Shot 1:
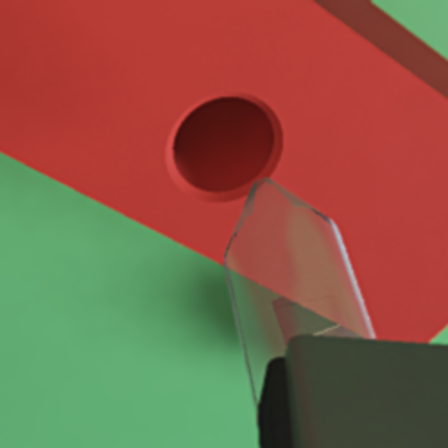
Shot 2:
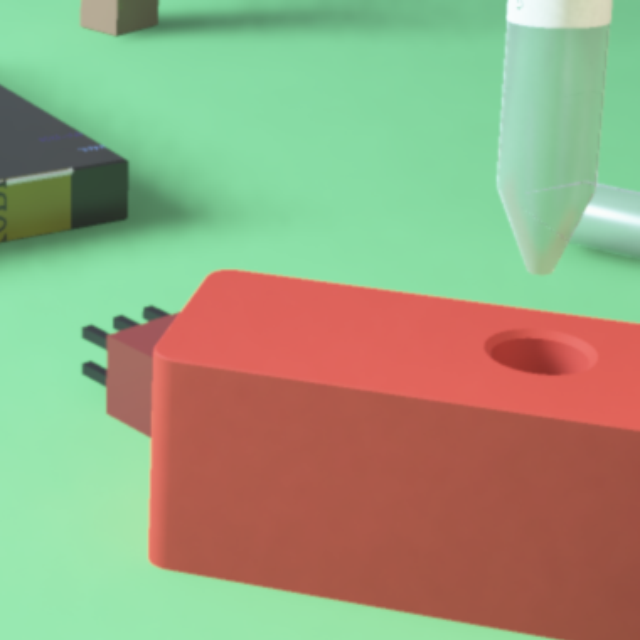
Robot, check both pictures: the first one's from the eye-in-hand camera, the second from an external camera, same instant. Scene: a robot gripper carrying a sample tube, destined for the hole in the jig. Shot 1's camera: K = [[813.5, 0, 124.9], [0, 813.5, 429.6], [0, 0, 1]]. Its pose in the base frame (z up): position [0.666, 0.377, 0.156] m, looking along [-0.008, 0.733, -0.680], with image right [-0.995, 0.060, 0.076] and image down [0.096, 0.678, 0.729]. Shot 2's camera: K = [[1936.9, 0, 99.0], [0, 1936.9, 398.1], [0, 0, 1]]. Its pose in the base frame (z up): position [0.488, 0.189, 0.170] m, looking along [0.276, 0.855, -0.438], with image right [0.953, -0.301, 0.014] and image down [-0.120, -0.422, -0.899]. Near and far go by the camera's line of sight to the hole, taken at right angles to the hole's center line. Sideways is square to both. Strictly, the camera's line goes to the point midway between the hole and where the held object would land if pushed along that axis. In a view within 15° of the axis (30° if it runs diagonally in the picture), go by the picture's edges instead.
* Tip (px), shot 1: (263, 189)
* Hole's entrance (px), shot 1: (224, 150)
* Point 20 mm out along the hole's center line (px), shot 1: (247, 221)
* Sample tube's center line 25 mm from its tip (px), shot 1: (298, 316)
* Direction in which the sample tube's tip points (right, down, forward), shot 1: [-0.07, -0.80, 0.60]
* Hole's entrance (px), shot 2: (540, 351)
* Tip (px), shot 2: (539, 271)
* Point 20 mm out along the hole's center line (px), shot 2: (554, 237)
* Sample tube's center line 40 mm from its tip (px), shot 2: (558, 18)
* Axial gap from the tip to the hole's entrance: 15.1 mm
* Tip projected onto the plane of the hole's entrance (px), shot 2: (529, 358)
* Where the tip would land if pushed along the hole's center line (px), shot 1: (244, 137)
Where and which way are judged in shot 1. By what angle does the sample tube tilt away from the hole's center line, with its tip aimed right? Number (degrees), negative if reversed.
+2.7
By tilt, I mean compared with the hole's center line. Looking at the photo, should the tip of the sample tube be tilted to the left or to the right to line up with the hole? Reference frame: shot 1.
To the left.
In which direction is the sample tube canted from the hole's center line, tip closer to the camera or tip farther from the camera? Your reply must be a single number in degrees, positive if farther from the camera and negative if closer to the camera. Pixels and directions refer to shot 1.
-5.5
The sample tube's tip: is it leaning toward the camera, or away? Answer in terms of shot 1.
toward
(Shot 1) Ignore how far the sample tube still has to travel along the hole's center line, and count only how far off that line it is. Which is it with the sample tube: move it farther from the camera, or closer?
Move it farther from the camera, 0.7 mm.
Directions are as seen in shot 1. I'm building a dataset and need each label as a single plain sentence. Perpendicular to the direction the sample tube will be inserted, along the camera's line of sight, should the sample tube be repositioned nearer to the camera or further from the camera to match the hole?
It should be repositioned further from the camera.
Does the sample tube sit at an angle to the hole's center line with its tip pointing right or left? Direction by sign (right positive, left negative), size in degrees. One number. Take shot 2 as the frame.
+2.6
